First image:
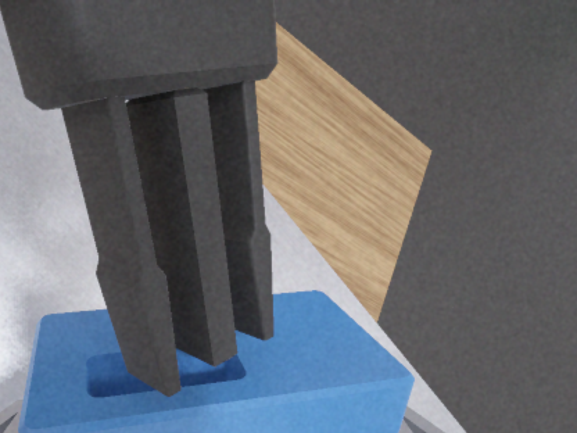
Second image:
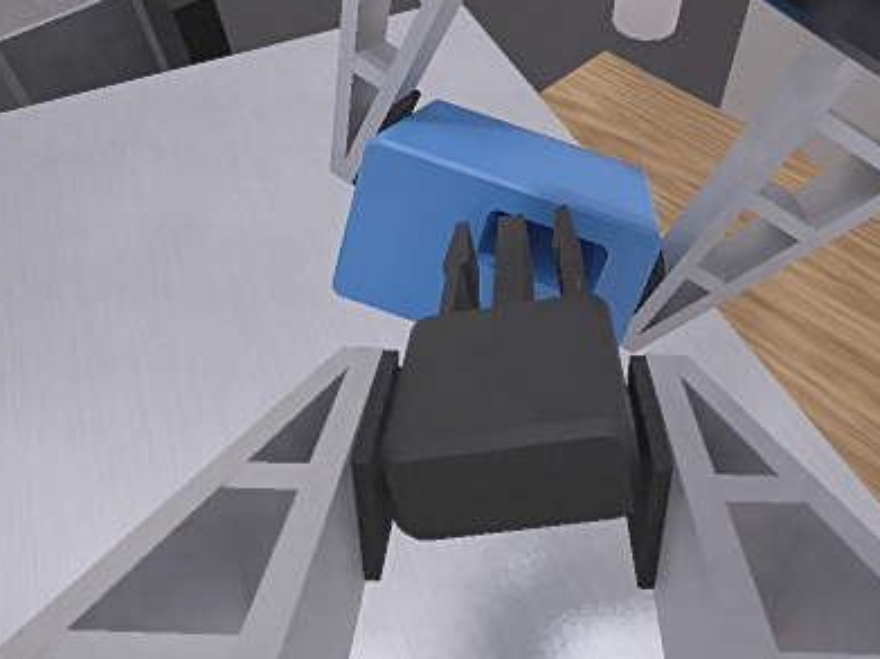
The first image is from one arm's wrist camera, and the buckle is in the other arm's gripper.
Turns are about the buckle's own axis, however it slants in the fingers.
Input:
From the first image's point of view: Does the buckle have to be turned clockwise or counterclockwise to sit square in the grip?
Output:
clockwise
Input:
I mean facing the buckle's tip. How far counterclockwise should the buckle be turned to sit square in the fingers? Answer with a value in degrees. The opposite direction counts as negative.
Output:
11
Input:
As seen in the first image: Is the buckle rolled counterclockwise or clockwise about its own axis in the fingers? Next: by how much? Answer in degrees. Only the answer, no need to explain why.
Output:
counterclockwise, 11°
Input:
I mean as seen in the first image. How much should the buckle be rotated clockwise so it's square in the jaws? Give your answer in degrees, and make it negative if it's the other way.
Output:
11
